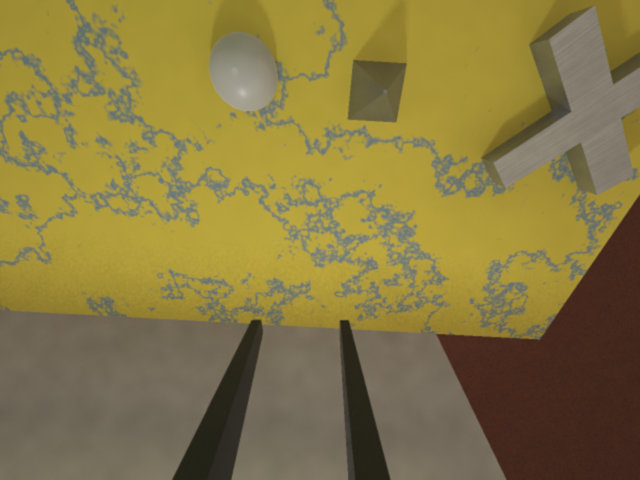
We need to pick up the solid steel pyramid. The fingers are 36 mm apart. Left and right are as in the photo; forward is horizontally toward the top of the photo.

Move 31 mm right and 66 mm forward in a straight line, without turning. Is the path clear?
Yes
